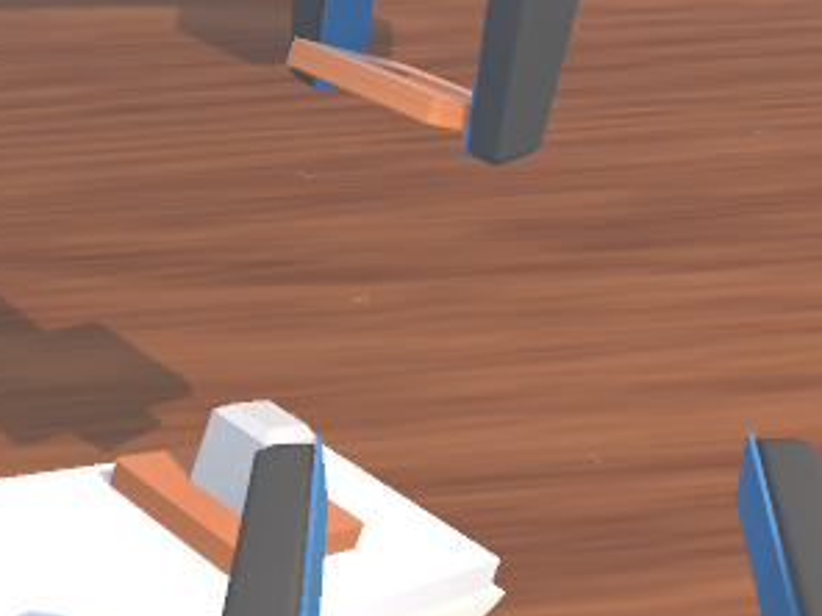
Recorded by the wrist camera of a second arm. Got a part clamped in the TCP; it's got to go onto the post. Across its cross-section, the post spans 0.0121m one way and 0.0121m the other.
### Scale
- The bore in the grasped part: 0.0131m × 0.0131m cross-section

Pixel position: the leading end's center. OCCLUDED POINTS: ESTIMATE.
(411, 104)
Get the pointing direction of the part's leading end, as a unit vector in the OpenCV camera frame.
[-0.33, 0.94, 0.09]
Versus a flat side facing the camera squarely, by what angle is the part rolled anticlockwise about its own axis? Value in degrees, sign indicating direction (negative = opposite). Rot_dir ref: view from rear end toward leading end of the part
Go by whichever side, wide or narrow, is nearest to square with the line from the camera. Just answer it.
-35
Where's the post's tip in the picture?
(269, 414)
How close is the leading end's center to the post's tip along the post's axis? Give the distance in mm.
53.0 mm
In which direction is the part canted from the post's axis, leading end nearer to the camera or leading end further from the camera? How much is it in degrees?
0°
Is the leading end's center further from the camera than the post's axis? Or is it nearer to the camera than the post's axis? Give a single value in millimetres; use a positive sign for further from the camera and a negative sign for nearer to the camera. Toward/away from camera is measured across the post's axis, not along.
2.2
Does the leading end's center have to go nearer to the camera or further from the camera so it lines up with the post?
nearer
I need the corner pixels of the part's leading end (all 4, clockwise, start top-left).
(282, 62), (395, 87), (535, 145), (430, 126)
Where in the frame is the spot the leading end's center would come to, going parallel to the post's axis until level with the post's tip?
(302, 420)
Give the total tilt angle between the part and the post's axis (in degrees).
0°
